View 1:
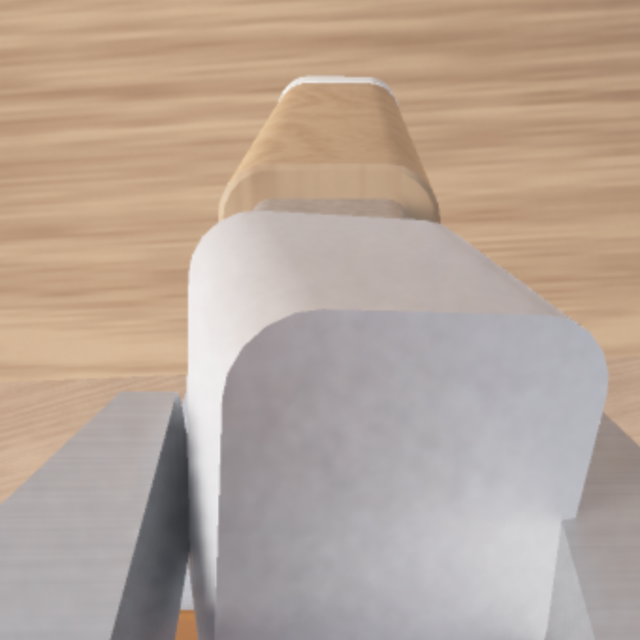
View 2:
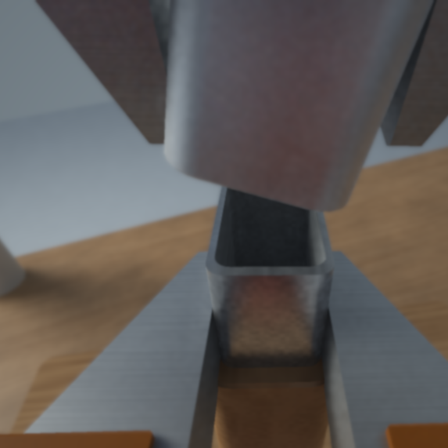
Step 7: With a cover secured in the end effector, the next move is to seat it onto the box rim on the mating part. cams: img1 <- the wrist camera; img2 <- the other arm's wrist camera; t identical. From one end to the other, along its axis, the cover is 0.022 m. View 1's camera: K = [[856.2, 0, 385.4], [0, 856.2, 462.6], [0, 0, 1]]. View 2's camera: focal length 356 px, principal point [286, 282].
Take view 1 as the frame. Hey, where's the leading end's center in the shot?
[324, 419]
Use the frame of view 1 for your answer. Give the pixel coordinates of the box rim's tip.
[328, 397]
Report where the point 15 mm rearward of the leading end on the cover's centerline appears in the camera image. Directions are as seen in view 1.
[372, 517]
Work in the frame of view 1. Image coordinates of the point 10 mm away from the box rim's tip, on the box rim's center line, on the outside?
[325, 448]
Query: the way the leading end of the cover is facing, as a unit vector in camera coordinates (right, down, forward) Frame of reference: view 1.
[-0.27, -0.47, 0.84]
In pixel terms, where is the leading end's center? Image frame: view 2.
[269, 142]
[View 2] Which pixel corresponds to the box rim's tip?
[270, 216]
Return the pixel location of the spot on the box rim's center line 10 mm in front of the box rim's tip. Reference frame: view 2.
[269, 152]
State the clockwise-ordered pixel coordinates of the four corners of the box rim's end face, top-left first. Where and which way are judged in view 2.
[223, 175], [315, 176], [337, 274], [202, 275]
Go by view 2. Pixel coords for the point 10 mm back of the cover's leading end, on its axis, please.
[287, 62]
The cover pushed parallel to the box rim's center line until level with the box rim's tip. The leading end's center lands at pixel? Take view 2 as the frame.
[270, 206]
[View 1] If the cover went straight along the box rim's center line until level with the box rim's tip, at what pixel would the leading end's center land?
[327, 369]
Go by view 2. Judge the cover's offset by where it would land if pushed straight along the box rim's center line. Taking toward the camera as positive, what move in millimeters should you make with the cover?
2.8 mm
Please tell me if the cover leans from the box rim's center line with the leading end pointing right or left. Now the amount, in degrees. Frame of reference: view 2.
13 degrees left
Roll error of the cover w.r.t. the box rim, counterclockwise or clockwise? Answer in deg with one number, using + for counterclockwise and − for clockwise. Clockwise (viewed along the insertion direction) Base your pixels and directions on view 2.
-6
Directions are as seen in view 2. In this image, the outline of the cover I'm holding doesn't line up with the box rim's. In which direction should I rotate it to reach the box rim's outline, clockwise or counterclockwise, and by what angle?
Counterclockwise, 6°.
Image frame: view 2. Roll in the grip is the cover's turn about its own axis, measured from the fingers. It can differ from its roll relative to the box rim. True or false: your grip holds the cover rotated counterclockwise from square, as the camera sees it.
False
